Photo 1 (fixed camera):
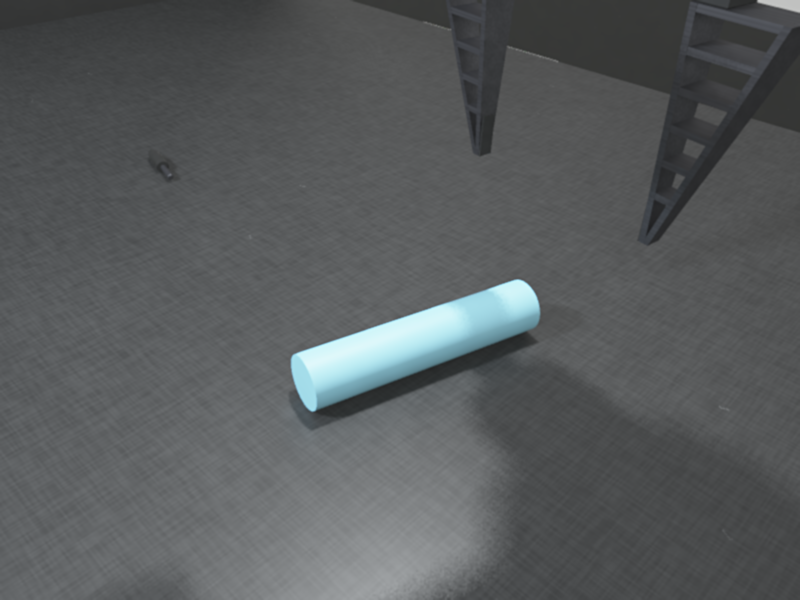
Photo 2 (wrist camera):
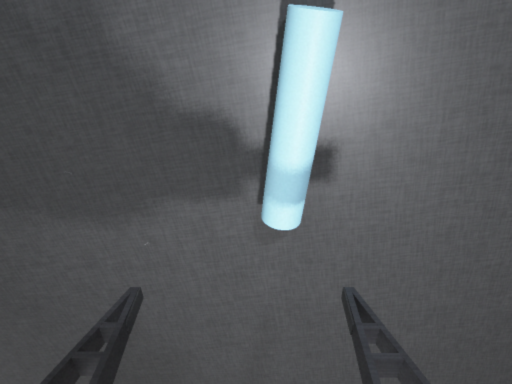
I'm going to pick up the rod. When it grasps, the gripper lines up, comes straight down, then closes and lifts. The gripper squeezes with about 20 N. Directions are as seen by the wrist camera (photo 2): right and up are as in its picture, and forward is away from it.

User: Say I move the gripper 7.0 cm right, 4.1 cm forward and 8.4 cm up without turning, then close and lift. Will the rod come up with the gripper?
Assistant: No
